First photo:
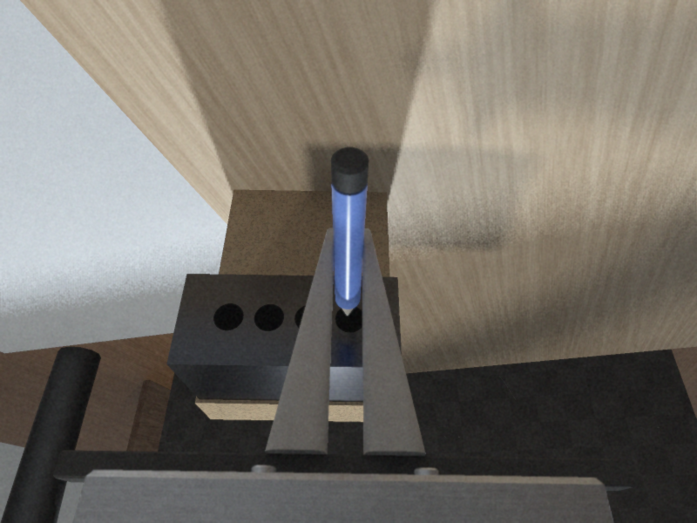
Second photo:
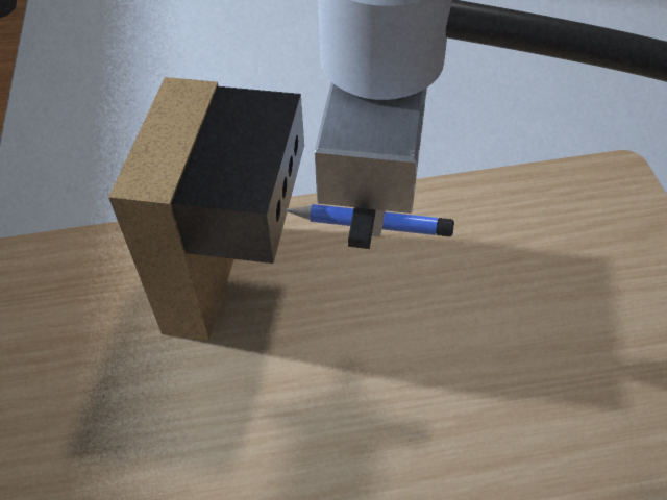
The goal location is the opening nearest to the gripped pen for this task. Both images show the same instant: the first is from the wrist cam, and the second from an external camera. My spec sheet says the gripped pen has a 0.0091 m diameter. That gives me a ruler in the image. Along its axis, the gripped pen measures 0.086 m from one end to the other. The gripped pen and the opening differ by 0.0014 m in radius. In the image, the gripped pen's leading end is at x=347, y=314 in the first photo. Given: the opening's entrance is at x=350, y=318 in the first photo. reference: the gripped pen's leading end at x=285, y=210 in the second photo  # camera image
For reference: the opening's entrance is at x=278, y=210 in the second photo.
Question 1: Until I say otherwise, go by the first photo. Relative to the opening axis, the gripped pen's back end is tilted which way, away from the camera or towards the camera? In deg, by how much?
0°

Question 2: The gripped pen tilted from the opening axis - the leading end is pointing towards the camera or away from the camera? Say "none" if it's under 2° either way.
none
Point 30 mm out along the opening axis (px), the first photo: x=351, y=281
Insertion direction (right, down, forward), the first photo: [-0.01, 0.53, 0.85]
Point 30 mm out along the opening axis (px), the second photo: x=336, y=216
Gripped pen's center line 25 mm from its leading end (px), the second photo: x=333, y=215
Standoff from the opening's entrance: 3.2 mm
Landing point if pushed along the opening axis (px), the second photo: x=279, y=209
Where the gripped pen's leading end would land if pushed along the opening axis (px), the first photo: x=347, y=317

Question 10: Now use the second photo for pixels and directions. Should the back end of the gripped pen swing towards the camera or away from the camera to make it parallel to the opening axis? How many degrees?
0°
